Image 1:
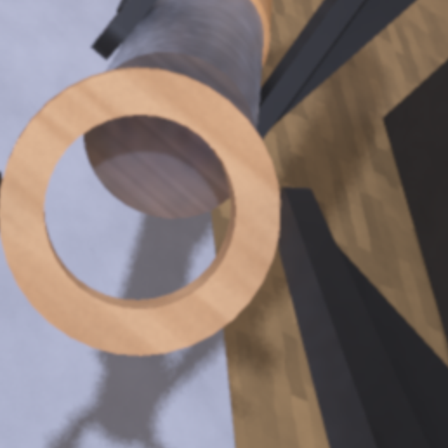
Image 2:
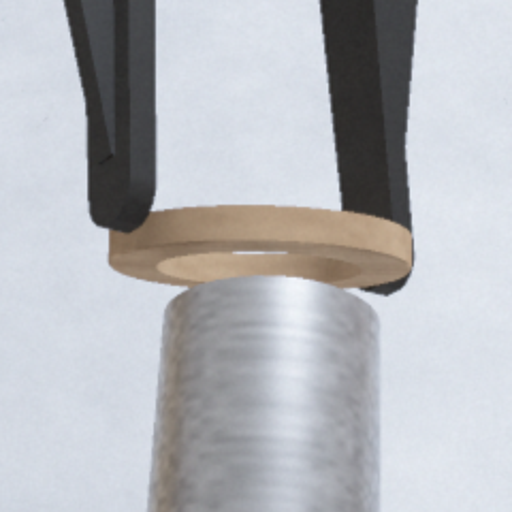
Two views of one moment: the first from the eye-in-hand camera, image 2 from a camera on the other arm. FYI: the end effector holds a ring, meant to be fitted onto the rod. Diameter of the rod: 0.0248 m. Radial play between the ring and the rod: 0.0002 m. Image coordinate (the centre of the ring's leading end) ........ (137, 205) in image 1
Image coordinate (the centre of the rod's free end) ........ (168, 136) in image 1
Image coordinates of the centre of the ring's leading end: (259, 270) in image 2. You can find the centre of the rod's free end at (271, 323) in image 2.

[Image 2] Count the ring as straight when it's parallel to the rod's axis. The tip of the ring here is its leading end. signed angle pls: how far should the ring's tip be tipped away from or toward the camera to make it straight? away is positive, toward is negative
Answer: -17°
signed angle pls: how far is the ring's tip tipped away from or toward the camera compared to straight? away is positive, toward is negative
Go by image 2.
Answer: +17°
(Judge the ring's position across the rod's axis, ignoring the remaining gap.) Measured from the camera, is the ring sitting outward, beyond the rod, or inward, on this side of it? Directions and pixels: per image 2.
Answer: Outward
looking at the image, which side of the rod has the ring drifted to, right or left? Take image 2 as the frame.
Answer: left
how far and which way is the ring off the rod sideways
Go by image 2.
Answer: 1.7 mm left
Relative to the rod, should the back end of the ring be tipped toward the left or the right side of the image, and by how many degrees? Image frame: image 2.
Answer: Toward the right side, 2 degrees
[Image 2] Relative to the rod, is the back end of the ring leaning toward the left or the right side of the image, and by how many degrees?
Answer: Toward the left side, 2 degrees
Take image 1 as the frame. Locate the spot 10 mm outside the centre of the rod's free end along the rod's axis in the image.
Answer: (160, 161)
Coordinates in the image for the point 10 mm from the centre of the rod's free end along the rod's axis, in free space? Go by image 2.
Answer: (274, 246)
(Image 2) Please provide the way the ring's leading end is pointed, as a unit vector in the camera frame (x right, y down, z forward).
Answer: [-0.02, 0.98, -0.20]
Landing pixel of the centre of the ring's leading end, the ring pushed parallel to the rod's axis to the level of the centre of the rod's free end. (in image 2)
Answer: (255, 346)
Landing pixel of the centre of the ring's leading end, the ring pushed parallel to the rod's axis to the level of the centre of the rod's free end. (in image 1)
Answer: (147, 177)
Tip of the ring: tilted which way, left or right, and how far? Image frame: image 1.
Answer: 8° to the left
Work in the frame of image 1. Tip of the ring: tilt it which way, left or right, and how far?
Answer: 8° to the right
